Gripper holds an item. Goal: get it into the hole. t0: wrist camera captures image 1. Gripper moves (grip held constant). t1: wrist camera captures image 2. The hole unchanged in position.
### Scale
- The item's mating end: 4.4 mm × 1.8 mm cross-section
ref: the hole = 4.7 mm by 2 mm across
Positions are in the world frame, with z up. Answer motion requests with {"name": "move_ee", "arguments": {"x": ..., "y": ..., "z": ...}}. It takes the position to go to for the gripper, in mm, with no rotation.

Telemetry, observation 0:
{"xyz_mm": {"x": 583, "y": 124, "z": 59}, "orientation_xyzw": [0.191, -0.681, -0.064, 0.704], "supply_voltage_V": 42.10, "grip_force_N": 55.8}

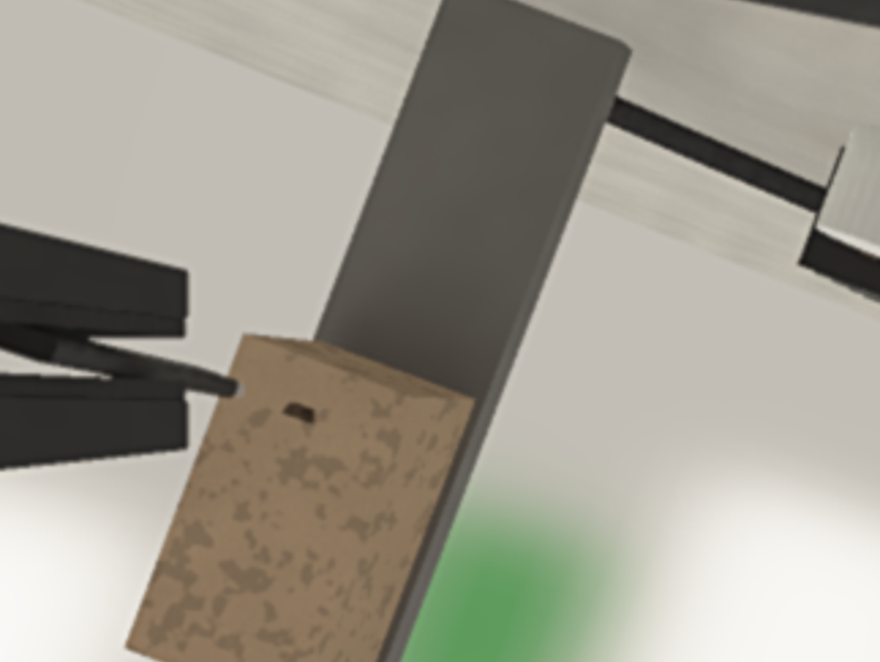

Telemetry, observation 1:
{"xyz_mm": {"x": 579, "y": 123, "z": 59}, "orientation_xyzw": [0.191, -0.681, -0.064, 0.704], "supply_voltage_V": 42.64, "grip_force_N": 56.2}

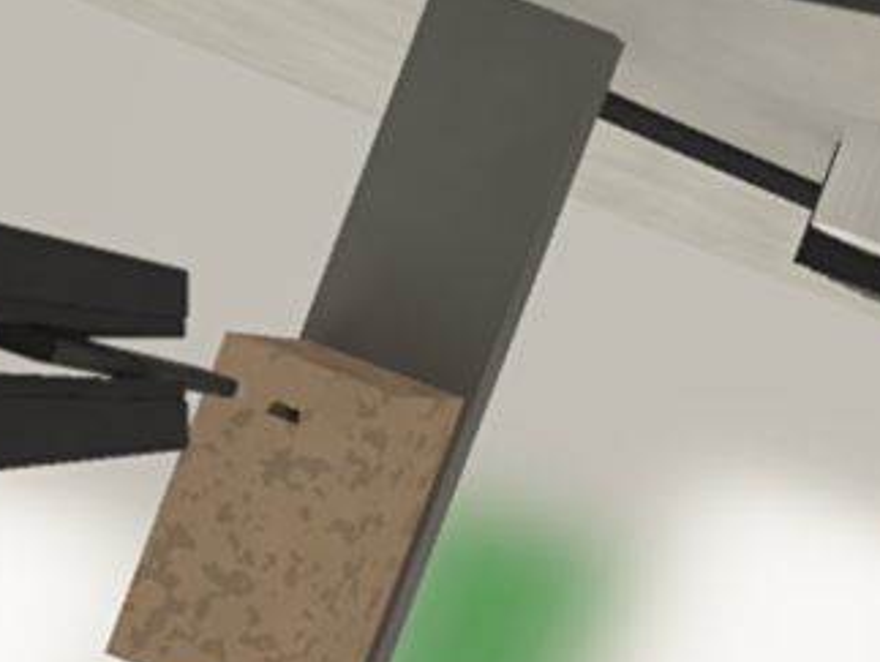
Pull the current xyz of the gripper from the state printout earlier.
{"x": 579, "y": 123, "z": 59}

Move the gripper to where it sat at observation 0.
{"name": "move_ee", "arguments": {"x": 583, "y": 124, "z": 59}}
